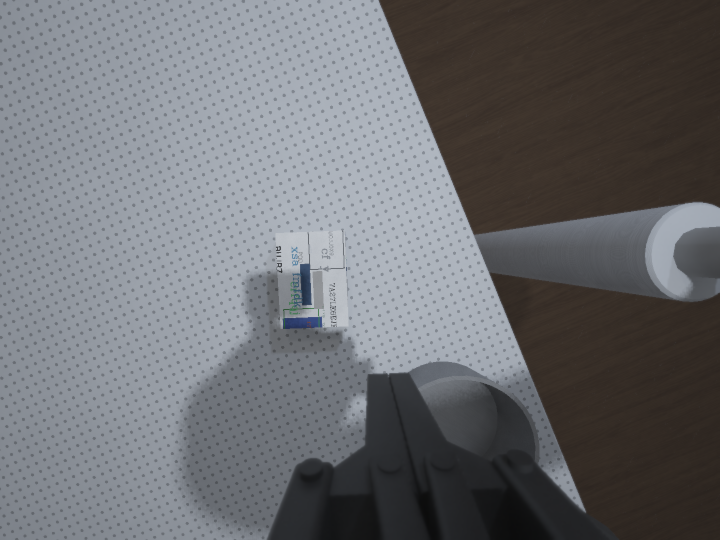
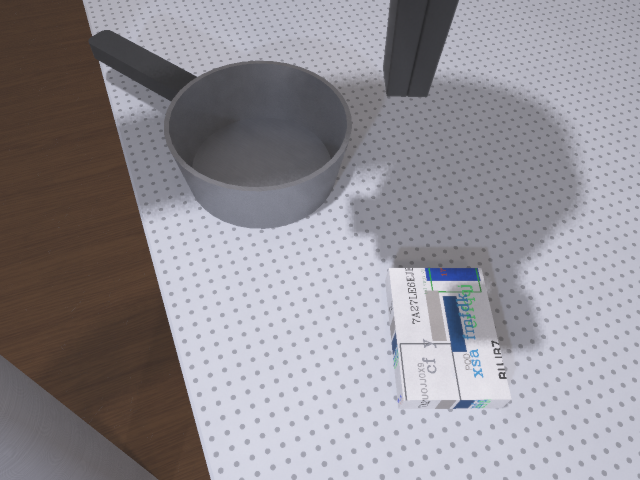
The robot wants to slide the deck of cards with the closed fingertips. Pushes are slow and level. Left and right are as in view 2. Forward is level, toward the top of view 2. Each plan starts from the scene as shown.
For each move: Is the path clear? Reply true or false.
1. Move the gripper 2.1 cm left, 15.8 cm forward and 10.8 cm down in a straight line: true
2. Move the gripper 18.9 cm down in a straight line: false
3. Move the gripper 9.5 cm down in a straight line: true
